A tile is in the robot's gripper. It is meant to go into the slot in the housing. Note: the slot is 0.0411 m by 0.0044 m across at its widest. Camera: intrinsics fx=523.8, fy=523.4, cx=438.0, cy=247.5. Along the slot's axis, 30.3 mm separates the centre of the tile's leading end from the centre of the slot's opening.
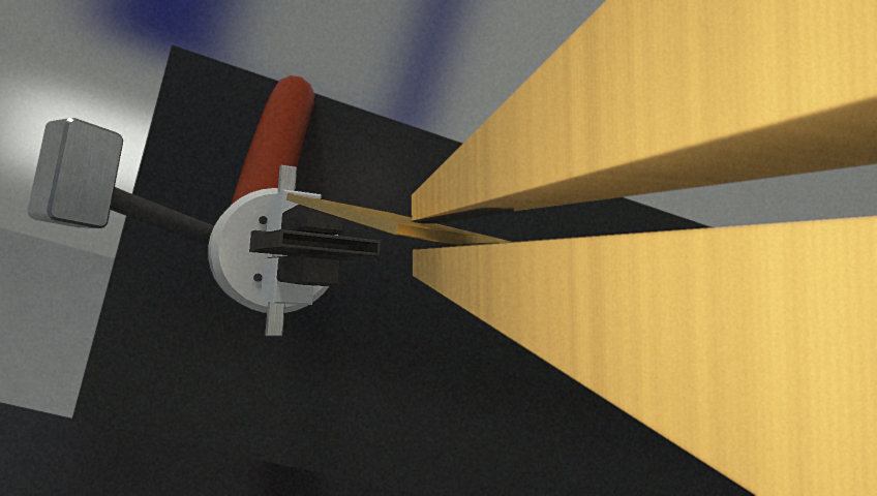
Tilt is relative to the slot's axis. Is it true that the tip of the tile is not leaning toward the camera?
Yes

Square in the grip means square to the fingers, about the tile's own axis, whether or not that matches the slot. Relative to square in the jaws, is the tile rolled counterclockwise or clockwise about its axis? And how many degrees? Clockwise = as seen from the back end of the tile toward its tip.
8.3° clockwise

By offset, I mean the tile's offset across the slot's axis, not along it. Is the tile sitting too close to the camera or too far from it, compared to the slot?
Too close

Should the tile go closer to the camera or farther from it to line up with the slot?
Farther

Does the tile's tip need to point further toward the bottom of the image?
Yes

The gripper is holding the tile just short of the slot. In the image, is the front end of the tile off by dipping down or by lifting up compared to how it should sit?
up

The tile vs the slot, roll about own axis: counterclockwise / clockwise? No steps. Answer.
Clockwise

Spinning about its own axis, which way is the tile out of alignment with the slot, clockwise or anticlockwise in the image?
It's out clockwise.

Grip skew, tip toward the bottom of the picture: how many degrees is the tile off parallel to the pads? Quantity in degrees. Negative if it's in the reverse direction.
-10.6

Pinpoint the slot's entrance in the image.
(332,243)

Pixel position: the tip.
(341,206)

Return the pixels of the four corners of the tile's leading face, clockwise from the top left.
(287,192), (390,212), (389,219), (286,200)

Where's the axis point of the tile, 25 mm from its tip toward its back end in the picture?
(368,214)

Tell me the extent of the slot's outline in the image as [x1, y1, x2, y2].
[282, 232, 378, 253]

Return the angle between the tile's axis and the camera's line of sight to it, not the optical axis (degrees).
20.7

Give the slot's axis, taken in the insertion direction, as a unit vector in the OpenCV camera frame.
[-0.53, 0.02, 0.85]

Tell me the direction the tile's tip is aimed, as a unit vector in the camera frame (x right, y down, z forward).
[-0.51, -0.16, 0.85]

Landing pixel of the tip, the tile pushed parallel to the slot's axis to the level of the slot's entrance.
(313,213)

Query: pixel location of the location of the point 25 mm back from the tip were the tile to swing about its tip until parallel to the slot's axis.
(370,199)
